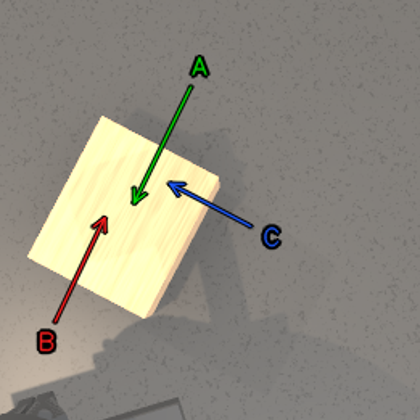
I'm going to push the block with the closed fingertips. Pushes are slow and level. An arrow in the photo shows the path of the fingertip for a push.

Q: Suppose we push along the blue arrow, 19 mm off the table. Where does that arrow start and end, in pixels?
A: From (250, 226) to (170, 183)

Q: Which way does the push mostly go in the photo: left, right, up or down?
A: left

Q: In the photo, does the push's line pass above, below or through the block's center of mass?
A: Above it

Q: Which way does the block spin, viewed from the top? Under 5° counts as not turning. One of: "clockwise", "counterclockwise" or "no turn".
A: counterclockwise
